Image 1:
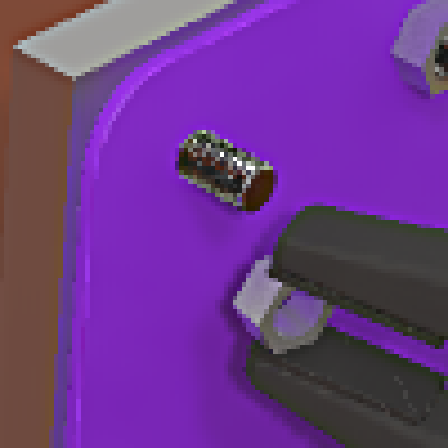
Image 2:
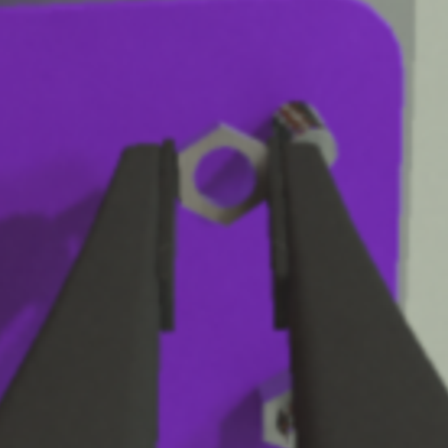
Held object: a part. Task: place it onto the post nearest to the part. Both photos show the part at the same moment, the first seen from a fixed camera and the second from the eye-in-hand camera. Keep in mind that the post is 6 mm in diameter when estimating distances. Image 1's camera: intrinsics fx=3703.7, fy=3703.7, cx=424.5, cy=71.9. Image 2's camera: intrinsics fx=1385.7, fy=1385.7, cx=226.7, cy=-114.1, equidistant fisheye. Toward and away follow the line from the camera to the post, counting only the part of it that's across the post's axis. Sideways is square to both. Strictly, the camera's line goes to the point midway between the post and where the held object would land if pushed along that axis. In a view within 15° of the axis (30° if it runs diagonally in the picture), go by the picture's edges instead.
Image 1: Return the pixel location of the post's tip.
x=260, y=189

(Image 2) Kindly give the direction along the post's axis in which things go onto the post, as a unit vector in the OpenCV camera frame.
[-0.16, -0.19, 0.97]

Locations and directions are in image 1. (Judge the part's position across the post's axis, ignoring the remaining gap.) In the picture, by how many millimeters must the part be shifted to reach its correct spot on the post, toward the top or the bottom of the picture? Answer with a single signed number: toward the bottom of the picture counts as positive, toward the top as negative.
-8.9 mm

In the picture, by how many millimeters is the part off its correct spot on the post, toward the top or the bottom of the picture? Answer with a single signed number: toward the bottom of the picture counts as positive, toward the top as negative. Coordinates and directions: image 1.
+8.9 mm

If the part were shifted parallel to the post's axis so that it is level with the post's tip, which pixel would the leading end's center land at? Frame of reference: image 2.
x=213, y=158

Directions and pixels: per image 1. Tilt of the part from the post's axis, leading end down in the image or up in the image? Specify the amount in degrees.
9° up

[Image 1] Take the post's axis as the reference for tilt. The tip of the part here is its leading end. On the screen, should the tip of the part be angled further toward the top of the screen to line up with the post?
No

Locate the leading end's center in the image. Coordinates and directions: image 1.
x=272, y=288

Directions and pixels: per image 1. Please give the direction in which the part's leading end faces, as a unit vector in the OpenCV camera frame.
[-0.60, -0.46, 0.65]

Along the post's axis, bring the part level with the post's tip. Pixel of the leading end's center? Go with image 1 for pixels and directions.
x=250, y=276

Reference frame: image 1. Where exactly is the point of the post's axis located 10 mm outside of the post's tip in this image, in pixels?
x=328, y=226

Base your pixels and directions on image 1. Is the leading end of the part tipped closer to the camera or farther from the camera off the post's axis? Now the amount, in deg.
10° farther

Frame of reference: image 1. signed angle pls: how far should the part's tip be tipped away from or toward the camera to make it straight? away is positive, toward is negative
-10°

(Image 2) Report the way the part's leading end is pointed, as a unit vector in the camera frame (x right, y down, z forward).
[-0.14, 0.03, 0.99]

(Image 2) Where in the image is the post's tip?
x=312, y=152

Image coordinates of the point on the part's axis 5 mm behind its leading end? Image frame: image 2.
x=224, y=176

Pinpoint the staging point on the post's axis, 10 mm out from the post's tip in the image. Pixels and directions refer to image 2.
x=332, y=187

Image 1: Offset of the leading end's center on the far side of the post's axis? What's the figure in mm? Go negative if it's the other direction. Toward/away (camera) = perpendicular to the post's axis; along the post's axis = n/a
7.1

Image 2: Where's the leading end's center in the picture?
x=218, y=169

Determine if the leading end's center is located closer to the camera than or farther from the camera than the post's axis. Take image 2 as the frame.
closer

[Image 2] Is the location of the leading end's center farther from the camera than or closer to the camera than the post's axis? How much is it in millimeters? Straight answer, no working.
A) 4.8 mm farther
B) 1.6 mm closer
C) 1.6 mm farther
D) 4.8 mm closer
D
